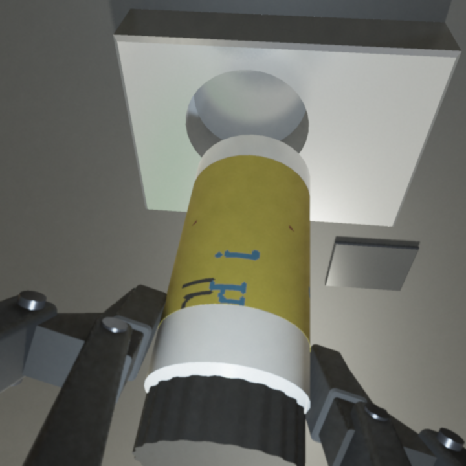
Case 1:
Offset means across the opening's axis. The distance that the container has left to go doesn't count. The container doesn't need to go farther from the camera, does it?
No, it doesn't.
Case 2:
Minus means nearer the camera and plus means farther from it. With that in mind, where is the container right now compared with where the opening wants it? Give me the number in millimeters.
+1.6 mm
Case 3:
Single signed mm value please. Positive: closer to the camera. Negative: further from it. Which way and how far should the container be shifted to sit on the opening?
1.6
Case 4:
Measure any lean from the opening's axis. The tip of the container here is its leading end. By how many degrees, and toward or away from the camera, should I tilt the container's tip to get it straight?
2.9 degrees, away from the camera.
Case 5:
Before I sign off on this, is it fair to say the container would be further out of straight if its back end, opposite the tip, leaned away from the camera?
Yes
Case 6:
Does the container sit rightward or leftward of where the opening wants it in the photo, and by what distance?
Rightward, 4.3 mm
